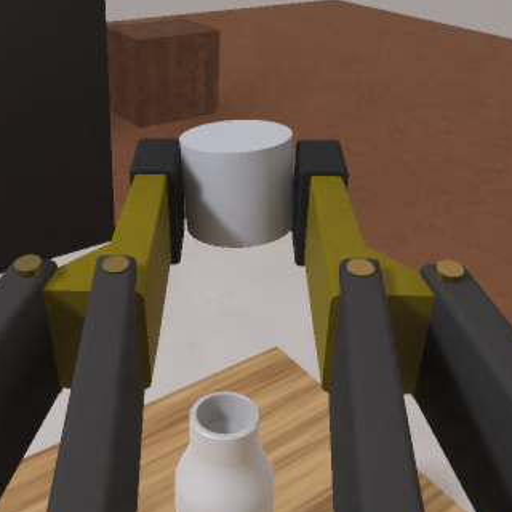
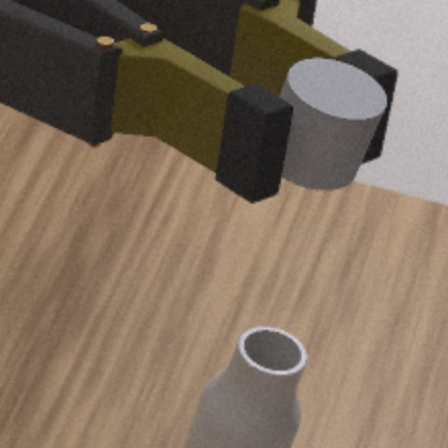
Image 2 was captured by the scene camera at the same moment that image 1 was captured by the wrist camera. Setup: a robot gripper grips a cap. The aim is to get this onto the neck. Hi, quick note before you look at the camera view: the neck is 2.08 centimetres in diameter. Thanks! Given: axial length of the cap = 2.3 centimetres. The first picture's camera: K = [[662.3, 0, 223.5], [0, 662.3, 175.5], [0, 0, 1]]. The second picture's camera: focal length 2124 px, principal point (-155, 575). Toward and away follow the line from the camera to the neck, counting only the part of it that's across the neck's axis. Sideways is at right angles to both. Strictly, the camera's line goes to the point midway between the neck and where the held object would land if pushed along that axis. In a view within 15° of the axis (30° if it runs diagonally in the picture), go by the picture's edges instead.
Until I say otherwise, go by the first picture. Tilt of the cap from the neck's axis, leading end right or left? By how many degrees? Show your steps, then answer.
Leading end at (240, 224)
20 mm back along its center line: (236, 147)
If it were straight, that would be at (241, 147)
The difference has a component of 5.2 px left
At about 4.21 px/mm, that's 5.2 / 4.21 = 1.2 mm
Its back end leans asin(1.2 / 20) = 3° that way, so its leading end points right
Answer: 3 deg right
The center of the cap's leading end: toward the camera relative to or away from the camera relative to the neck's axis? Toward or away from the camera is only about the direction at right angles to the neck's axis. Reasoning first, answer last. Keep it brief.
The first picture: leading end at (240, 224), neck at (224, 413)
The second picture: leading end at (308, 160), neck at (272, 350)
Let g be the gap along the axis, d the offset away from the first picture's camera, and s the offset to the right in the first picture
s ≈ 3.8 mm
In the first picture it looks 44.2 mm out along the axis: 0.77 g + 0.64 d - 0.01 s = 44.2
In the second picture it looks 50.6 mm out along the axis: 0.77 g - 0.37 d - 0.53 s = 50.6
Solving: g = 64.3 mm, d = -8.3 mm
Answer: toward
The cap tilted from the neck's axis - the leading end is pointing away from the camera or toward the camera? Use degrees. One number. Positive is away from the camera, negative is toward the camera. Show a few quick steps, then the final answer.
If it were straight, the cap would be seen about 66° from end-on
It's seen about 66° from end-on
Its back end leans 66 - 66 = 0°
Answer: 0
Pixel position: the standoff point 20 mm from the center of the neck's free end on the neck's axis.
(225, 355)
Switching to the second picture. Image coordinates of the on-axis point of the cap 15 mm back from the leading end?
(326, 114)
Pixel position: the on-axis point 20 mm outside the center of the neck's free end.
(292, 299)
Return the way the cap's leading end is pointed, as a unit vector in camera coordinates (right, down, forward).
[-0.17, 0.67, 0.72]
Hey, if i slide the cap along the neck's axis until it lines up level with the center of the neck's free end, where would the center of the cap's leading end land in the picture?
(244, 336)
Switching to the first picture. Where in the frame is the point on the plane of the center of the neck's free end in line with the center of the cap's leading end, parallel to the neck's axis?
(238, 434)
